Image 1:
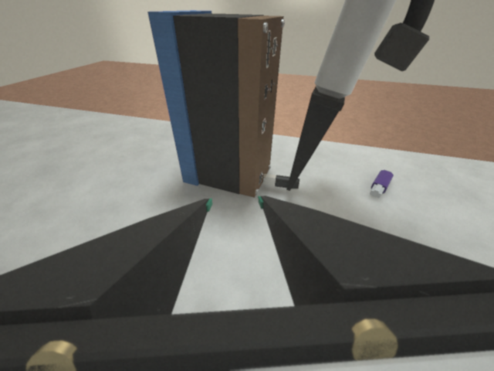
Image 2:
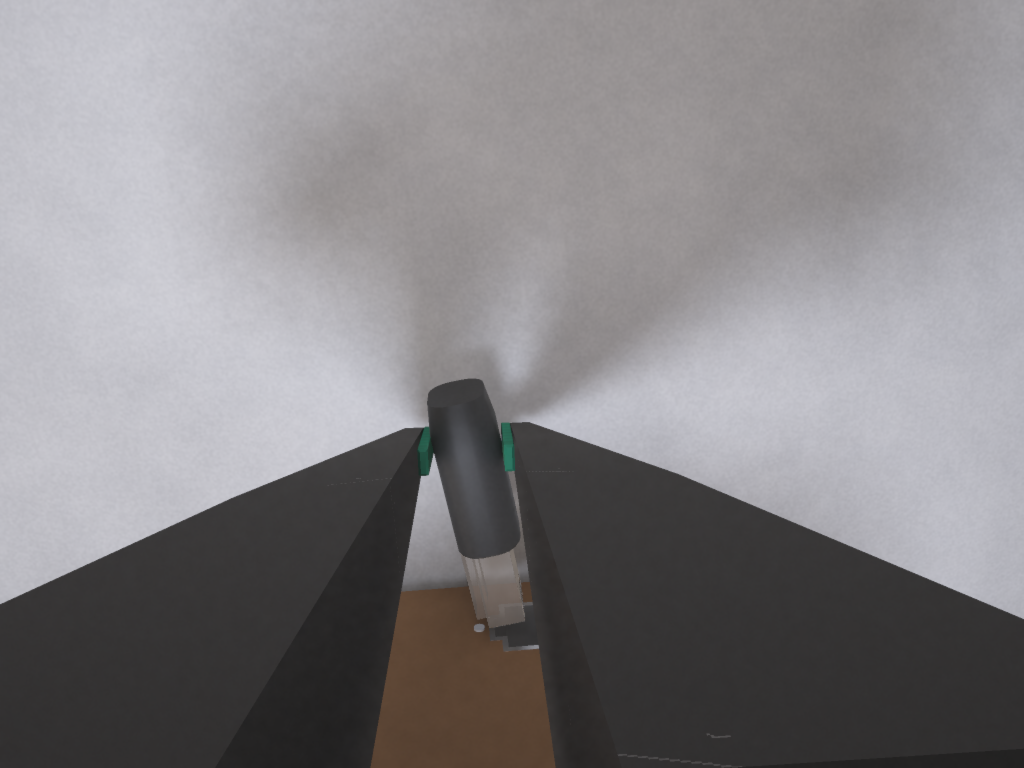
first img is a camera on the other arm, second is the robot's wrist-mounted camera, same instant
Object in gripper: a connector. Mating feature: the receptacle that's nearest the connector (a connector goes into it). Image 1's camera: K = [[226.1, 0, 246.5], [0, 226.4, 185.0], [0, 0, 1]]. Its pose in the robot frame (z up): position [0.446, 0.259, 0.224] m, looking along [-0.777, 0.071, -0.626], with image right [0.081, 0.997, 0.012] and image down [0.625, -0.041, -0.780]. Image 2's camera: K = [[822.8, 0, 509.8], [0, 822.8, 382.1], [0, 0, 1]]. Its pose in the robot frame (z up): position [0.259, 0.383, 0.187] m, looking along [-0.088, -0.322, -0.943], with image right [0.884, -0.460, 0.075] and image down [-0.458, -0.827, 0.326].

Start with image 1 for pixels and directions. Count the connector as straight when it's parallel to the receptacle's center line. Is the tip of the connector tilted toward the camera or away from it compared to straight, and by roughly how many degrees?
Toward the camera, 7.1°
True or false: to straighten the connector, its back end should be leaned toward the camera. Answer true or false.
true
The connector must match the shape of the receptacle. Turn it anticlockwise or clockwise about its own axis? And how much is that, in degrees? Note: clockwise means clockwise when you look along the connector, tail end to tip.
anticlockwise, 1.6°
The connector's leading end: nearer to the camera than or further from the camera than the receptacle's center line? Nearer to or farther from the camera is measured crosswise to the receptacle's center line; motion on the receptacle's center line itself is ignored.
further
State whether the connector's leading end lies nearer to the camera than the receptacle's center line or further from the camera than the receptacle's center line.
further
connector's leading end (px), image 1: (263, 179)
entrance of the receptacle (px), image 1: (260, 178)
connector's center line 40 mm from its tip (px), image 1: (296, 183)
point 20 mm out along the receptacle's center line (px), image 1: (276, 182)
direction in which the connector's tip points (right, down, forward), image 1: [-0.98, -0.14, 0.15]
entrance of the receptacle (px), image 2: (525, 625)
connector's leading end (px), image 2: (506, 606)
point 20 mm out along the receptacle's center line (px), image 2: (522, 529)
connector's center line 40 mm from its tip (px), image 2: (459, 411)
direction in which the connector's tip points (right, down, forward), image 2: [0.19, 0.92, 0.33]
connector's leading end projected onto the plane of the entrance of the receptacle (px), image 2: (506, 619)
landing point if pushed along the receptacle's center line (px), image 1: (261, 178)
